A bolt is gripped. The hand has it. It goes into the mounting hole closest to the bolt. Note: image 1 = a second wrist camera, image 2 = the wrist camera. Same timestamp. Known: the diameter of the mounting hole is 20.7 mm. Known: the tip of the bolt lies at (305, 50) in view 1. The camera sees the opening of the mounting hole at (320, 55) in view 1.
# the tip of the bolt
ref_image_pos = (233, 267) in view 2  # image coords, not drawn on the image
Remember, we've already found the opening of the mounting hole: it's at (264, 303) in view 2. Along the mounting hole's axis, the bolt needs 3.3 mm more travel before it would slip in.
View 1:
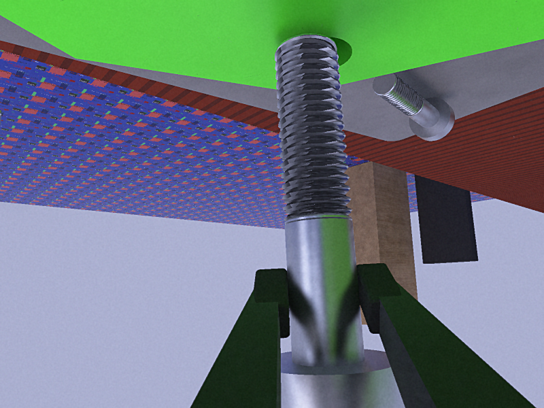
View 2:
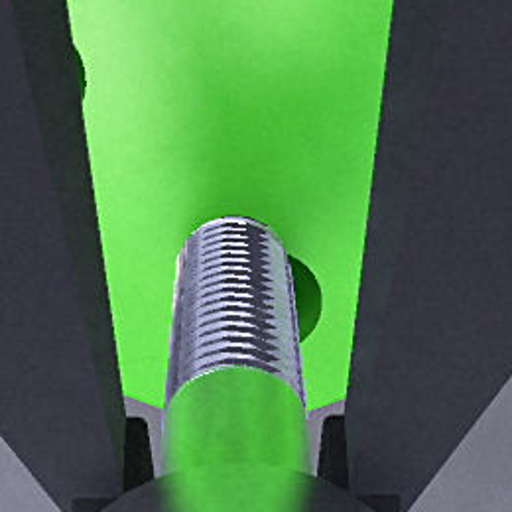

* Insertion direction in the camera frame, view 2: [0.02, -0.51, 0.86]
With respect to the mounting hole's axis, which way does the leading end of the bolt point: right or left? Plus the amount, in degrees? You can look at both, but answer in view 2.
1 deg left
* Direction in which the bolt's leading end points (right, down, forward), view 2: [-0.01, -0.51, 0.86]
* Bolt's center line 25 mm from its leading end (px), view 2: (234, 331)
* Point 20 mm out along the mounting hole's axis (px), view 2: (264, 355)
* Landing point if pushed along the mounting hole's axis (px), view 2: (233, 259)
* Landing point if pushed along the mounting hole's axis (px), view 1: (305, 41)
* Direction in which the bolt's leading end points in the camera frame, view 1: [-0.05, -0.98, 0.20]
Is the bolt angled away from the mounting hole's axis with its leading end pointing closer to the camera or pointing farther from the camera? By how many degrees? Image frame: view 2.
0 deg
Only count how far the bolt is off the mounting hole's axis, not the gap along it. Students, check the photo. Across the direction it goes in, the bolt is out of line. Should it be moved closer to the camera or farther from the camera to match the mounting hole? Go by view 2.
Farther
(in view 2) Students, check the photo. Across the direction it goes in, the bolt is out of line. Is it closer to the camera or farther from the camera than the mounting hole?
Closer
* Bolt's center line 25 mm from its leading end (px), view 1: (311, 125)
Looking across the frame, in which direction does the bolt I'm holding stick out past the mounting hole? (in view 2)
To the left.
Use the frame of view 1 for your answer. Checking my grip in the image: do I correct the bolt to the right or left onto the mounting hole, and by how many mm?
Right, 4.8 mm
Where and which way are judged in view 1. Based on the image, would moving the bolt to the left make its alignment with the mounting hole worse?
Yes
